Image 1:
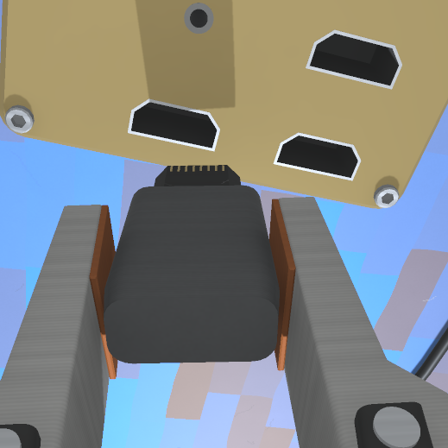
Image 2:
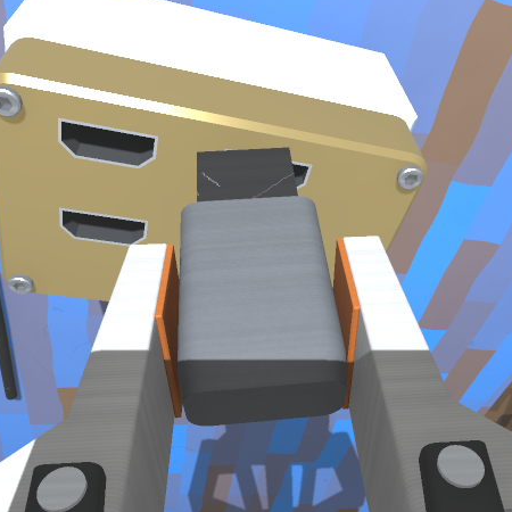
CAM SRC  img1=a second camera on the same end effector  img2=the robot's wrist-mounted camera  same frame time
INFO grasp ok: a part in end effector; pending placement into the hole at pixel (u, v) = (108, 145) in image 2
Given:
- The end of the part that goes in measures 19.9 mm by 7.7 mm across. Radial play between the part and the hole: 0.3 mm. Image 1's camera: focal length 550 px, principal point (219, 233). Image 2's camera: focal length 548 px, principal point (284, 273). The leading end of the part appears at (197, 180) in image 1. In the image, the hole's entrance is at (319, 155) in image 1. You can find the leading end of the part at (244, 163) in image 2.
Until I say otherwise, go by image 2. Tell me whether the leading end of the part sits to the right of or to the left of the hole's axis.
Right
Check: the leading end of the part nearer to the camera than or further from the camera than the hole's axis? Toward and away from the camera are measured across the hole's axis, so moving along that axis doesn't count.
Nearer
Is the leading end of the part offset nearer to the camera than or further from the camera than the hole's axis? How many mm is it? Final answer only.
7.6 mm nearer
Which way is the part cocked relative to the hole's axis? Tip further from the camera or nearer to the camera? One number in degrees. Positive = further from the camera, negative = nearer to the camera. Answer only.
-6
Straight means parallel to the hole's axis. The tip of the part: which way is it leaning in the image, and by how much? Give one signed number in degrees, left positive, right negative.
3°
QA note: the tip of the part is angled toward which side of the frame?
Left
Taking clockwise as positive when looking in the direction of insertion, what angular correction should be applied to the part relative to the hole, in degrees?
14°
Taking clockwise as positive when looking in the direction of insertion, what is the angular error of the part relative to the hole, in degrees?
-14°
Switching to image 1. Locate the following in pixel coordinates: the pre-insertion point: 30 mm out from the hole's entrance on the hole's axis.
(347, 218)
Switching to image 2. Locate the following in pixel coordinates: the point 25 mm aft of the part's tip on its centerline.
(251, 245)
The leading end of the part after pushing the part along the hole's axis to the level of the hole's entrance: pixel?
(242, 138)
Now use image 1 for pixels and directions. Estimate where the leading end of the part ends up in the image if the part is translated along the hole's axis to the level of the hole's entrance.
(197, 160)
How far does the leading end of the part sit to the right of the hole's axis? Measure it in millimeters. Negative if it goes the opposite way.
-30.4
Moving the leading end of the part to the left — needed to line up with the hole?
No
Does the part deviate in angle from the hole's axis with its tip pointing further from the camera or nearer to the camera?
Further
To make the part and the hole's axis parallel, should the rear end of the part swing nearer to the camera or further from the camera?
Further
